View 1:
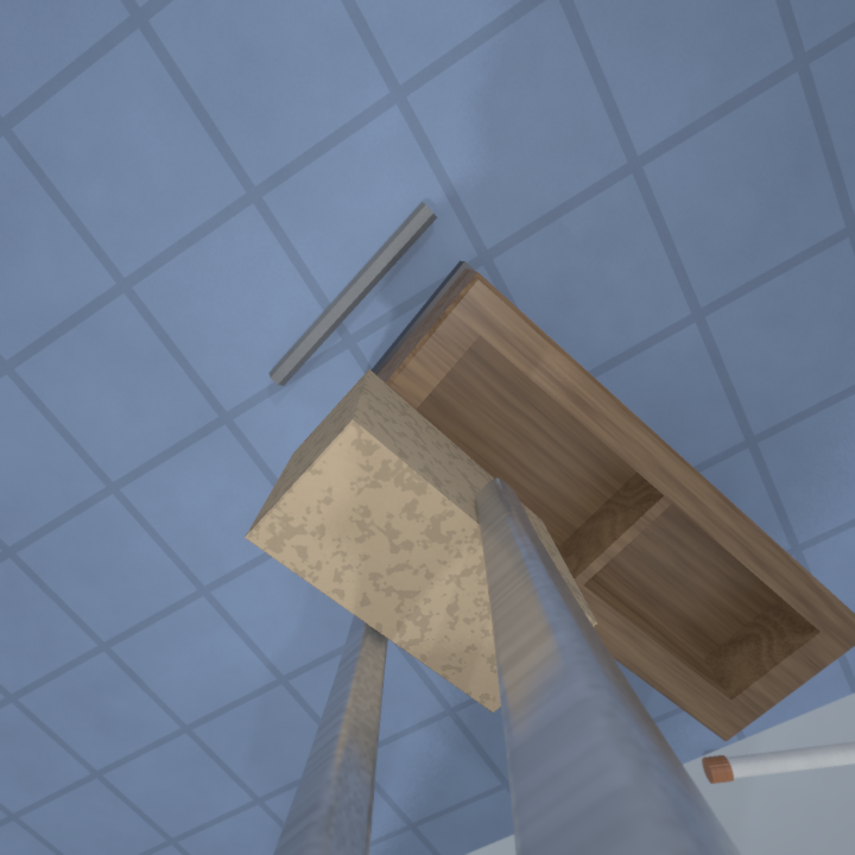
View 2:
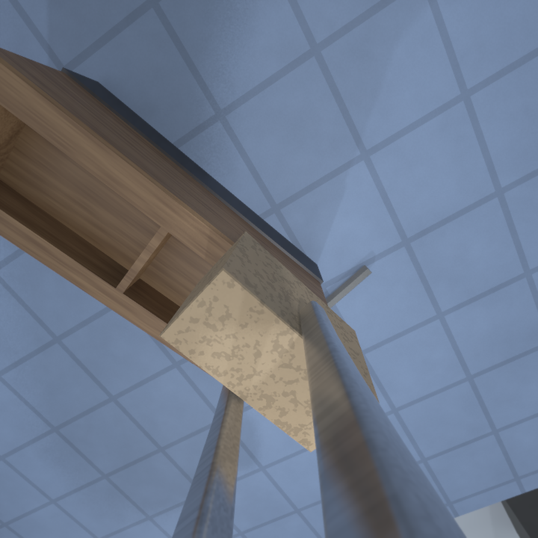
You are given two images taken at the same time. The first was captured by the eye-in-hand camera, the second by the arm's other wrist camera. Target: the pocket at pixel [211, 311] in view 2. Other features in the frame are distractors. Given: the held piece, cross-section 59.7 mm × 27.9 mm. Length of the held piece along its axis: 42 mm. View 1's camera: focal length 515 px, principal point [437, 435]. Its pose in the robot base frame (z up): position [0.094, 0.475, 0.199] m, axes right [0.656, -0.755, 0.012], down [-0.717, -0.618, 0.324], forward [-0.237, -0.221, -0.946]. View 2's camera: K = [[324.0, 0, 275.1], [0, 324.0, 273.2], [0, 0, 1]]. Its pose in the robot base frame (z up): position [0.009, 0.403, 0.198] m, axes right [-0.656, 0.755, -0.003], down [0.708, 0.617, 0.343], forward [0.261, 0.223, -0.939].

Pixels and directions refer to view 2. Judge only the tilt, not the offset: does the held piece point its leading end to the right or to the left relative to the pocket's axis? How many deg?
Right, 3°
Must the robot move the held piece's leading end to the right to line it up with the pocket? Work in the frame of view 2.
No
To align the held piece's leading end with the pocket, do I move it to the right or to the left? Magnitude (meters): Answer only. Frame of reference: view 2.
Left, 0.0263 m
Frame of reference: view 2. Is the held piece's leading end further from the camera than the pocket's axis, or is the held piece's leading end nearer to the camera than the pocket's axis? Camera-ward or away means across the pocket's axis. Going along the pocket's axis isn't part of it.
Nearer
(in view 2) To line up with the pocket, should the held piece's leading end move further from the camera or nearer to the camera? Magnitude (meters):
Further, 0.0101 m
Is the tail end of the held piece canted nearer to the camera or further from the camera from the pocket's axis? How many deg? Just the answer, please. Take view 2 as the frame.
Further, 1°
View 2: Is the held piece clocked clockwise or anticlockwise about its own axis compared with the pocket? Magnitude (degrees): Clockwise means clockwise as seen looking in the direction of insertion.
Clockwise, 3°
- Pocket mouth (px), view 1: [531, 467]
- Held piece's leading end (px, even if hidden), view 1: [422, 487]
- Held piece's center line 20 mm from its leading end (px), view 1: [426, 525]
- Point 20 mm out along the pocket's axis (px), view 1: [548, 501]
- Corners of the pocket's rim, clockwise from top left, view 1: [480, 335], [664, 495], [574, 578], [392, 437]
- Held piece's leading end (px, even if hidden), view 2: [278, 305]
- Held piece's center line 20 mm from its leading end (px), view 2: [275, 331]
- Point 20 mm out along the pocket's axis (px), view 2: [200, 337]
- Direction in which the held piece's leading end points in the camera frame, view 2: [0.05, -0.35, 0.94]
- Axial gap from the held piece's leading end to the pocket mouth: 0.0030 m
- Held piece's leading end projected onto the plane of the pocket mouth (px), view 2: [278, 302]
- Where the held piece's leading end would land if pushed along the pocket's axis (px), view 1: [422, 482]
